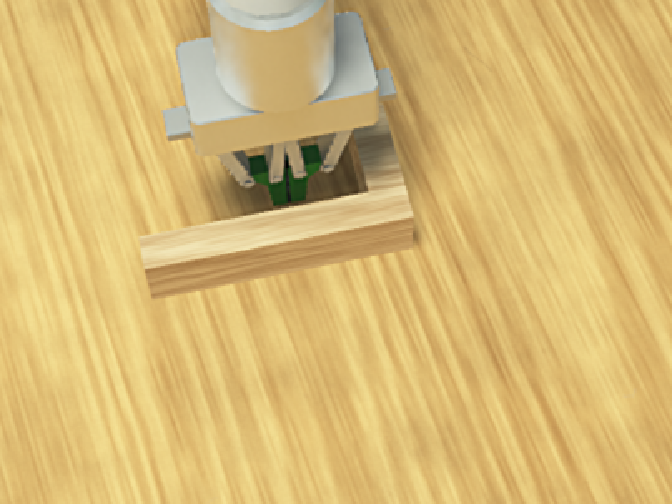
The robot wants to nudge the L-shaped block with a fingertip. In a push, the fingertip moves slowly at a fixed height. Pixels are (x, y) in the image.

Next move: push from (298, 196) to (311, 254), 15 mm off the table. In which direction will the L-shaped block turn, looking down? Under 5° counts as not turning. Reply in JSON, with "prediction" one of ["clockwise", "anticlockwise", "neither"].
{"prediction": "neither"}

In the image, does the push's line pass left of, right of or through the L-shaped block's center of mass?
Through it

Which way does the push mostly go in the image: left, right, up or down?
down
